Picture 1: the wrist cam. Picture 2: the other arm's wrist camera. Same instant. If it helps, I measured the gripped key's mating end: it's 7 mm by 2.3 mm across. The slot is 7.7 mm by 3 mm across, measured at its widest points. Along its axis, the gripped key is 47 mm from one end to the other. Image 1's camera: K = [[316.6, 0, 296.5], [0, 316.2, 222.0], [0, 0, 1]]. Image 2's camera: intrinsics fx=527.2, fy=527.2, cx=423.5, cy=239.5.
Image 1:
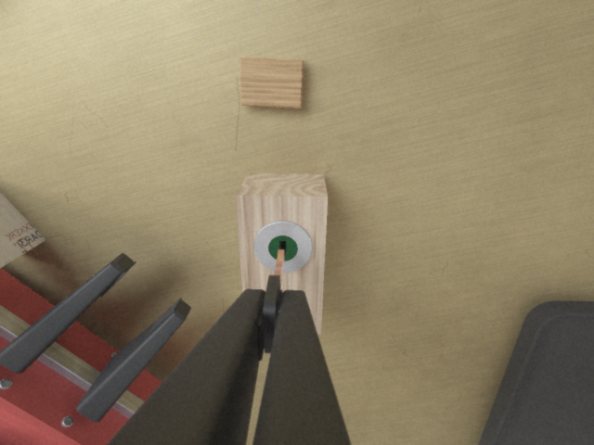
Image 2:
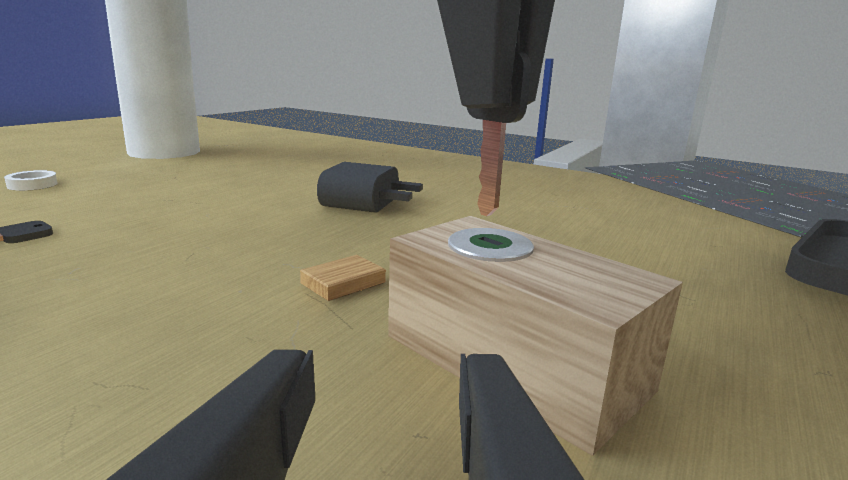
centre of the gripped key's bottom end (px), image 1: (281, 252)
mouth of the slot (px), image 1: (283, 248)
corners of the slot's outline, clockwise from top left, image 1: (279, 240), (286, 240), (286, 256), (279, 256)
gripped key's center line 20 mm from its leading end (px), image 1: (277, 280)
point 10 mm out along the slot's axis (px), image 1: (281, 260)
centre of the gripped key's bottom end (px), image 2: (486, 214)
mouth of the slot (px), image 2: (490, 241)
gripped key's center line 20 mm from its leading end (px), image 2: (491, 148)
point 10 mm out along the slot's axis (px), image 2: (493, 209)
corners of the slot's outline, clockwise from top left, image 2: (477, 238), (484, 236), (504, 243), (497, 245)
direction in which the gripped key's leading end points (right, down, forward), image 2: [-0.04, 0.94, 0.34]
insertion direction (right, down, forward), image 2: [-0.04, 0.94, 0.34]
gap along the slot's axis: 8 mm
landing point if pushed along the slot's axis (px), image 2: (484, 238)
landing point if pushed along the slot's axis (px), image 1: (283, 243)
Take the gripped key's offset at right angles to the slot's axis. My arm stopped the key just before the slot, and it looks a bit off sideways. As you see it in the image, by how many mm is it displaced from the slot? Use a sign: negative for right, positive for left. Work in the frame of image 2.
+2 mm
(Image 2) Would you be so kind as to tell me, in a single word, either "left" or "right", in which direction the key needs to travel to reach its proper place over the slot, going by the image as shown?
right
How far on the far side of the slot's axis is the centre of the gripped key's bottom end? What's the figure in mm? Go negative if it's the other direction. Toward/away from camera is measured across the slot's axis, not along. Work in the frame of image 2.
+2
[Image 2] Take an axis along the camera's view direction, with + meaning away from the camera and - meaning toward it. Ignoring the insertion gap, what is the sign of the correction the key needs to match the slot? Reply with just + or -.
-
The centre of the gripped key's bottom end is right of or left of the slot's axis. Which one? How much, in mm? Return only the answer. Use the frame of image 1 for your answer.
0 mm
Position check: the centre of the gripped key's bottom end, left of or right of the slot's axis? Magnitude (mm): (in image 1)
0 mm
